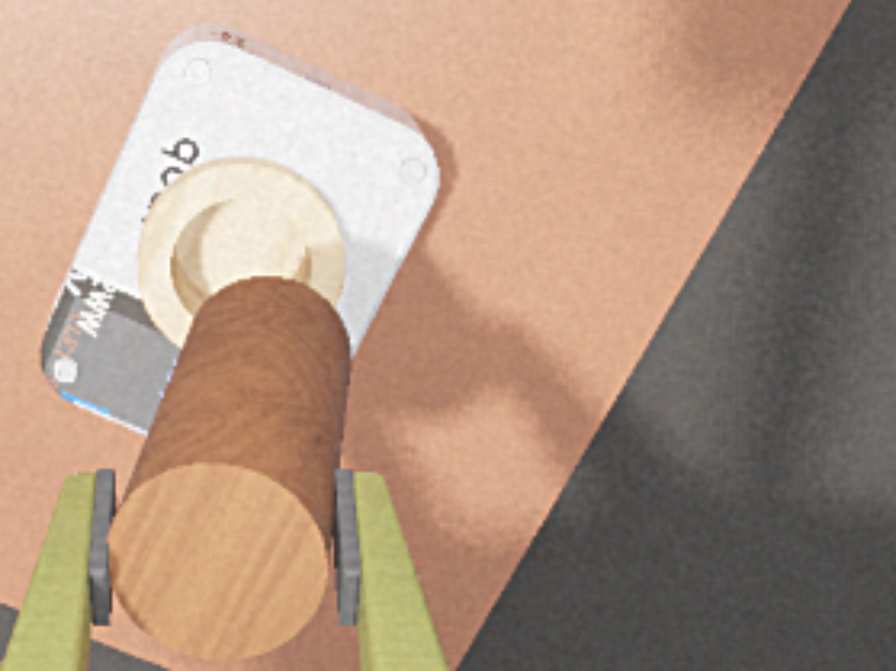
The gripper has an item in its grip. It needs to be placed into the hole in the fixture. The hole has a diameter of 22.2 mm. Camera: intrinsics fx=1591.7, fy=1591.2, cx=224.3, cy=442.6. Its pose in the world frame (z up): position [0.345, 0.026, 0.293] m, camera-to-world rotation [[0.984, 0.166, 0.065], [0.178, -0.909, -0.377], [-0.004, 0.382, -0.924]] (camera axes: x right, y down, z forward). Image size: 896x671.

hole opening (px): (241, 268)
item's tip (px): (268, 355)
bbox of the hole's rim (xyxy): [170, 198, 311, 335]
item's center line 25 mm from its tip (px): (249, 430)
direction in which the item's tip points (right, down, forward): [0.11, -0.41, 0.91]
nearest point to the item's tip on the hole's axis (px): (242, 359)
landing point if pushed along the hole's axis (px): (262, 264)
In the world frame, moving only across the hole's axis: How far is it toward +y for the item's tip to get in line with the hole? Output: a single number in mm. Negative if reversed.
-1.2
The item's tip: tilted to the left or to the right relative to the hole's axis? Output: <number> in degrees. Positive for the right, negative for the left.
6.4
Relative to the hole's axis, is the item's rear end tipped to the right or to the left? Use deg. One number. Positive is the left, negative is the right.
6.4
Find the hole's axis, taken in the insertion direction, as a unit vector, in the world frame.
[0.00, 0.00, -1.00]
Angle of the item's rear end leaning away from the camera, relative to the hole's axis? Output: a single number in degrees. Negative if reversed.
1.3
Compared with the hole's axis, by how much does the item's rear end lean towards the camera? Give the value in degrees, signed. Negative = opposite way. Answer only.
-1.3
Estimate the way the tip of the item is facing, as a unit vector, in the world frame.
[0.10, 0.05, -0.99]
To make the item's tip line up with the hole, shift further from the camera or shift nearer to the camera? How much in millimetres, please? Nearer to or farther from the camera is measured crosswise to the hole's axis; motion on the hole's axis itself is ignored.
0.5 mm further
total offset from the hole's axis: 3.4 mm
